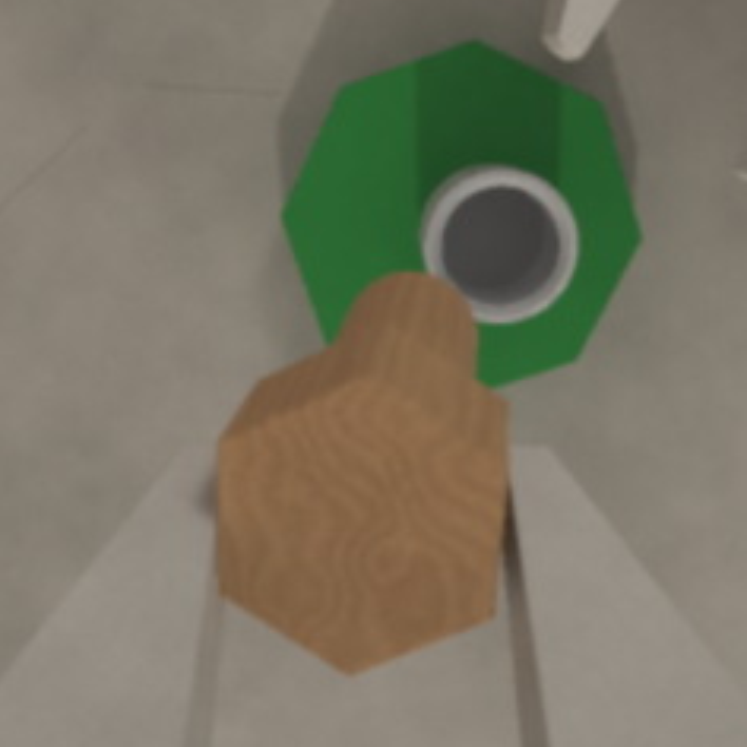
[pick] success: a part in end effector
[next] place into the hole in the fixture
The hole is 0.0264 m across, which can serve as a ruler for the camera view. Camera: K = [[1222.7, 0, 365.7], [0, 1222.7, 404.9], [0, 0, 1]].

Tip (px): (410, 336)
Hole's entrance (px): (501, 247)
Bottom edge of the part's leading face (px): (410, 400)
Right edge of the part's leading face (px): (477, 338)
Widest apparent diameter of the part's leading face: 133 px
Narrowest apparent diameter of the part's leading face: 128 px
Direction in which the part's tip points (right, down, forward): [0.10, -0.30, 0.95]
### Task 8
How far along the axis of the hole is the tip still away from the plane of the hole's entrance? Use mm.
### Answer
Hard to tell from nearly end-on: probably 28 to 56 mm. A side view would settle it.
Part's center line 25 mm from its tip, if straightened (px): (414, 361)
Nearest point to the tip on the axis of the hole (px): (517, 263)
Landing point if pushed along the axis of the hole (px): (407, 312)
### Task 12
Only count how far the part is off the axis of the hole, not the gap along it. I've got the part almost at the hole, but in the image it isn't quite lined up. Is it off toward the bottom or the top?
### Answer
bottom
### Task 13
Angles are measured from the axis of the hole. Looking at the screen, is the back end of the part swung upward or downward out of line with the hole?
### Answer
downward
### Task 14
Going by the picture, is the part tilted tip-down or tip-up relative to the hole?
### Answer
tip-up
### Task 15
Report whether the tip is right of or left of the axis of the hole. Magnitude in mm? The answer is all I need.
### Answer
20.5 mm left
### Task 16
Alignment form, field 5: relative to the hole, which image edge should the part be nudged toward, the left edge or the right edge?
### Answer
Right edge
